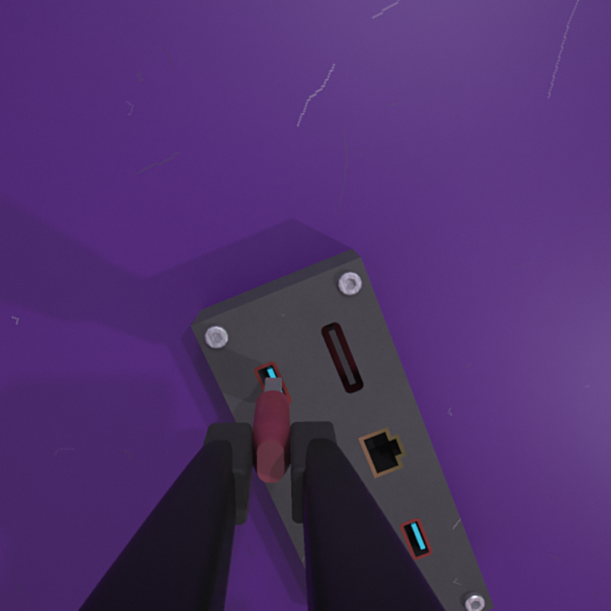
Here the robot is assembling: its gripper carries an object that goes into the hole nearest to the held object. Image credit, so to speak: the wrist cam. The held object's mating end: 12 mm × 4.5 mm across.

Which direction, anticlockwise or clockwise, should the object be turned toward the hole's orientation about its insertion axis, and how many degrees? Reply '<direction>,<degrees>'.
anticlockwise,22

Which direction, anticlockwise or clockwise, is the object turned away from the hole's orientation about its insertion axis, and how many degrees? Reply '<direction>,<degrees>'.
clockwise,22

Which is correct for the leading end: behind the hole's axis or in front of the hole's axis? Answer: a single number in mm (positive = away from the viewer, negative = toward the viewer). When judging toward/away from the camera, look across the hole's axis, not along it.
1.3

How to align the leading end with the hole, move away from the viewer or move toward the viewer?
toward

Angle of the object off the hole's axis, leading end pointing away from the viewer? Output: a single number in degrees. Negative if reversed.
-1

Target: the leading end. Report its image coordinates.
(273, 397)

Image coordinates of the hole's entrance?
(273, 385)

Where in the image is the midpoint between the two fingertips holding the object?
(271, 445)

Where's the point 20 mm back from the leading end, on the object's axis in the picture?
(272, 431)

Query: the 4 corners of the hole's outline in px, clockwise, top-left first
(257, 370), (272, 364), (288, 401), (273, 407)

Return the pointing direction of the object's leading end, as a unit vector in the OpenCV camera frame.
[-0.04, -0.25, 0.97]

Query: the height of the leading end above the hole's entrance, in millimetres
5.2 mm

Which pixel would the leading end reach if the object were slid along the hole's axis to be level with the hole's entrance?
(274, 390)
